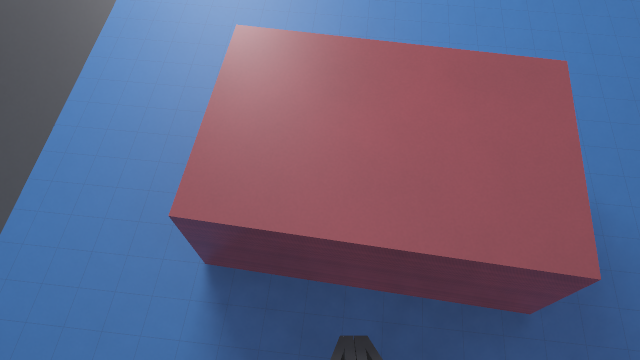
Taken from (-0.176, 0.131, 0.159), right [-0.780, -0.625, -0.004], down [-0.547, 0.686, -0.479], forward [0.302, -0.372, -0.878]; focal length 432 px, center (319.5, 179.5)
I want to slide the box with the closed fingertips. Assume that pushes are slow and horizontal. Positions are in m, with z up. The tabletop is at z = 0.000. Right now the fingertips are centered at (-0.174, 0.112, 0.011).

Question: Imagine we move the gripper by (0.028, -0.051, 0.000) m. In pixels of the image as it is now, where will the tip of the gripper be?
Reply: (372, 197)

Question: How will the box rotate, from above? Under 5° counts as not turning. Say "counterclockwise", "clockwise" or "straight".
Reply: straight
